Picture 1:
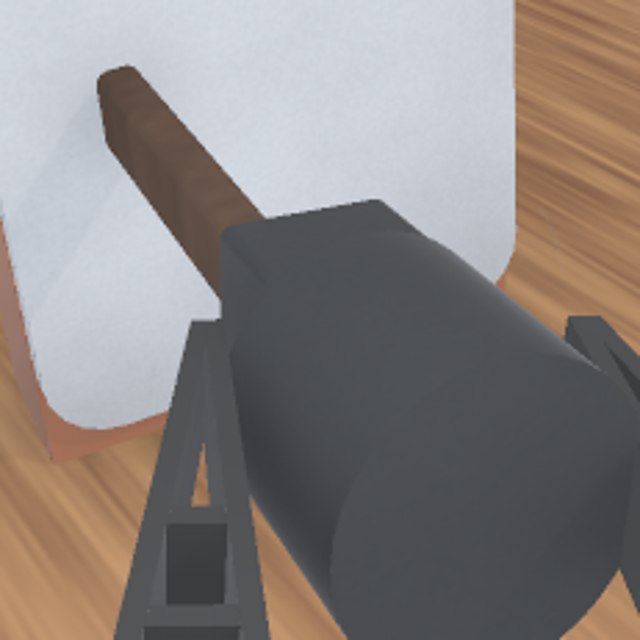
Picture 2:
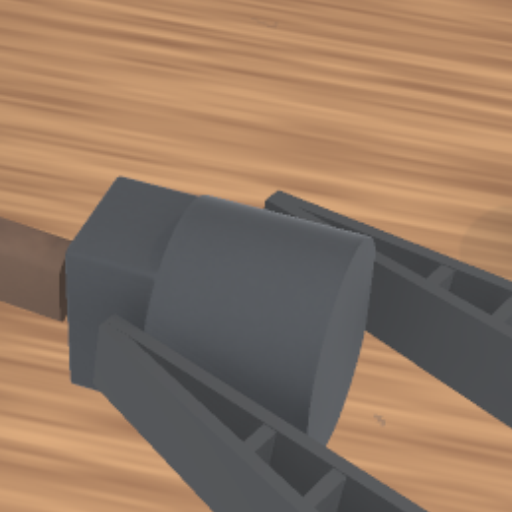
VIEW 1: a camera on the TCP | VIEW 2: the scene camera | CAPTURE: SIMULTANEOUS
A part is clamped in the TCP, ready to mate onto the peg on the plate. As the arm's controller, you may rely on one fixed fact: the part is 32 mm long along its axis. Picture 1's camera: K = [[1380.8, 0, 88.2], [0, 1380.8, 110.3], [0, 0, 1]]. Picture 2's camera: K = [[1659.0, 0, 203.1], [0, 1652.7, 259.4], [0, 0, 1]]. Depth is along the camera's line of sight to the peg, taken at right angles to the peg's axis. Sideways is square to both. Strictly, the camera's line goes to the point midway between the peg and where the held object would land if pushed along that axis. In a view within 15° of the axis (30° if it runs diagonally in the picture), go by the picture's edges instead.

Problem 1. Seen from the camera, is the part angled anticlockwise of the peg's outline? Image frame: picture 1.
No
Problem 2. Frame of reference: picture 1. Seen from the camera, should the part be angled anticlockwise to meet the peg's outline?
Yes
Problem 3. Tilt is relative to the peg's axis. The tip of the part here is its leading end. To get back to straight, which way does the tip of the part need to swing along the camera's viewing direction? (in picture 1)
Toward the camera
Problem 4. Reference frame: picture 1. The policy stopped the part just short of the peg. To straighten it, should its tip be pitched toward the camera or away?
Its tip should be pitched toward the camera.
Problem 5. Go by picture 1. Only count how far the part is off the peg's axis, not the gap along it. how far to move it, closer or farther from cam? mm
farther, 2.1 mm
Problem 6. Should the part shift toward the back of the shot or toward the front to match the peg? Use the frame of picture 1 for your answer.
Toward the back
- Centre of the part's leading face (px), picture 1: (301, 318)
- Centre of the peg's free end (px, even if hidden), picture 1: (288, 318)
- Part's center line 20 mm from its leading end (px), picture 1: (409, 435)
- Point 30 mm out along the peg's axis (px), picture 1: (454, 527)
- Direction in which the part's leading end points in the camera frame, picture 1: [-0.29, -0.33, 0.90]
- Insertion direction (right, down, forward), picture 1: [-0.30, -0.41, 0.86]
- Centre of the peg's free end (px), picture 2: (69, 282)
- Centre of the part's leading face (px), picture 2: (94, 280)
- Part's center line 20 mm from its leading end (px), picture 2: (246, 322)
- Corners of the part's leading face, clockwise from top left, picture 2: (119, 171), (121, 305), (69, 387), (63, 251)
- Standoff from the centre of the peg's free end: 3.5 mm
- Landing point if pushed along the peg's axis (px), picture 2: (68, 271)
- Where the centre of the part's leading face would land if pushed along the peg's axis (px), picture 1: (285, 299)
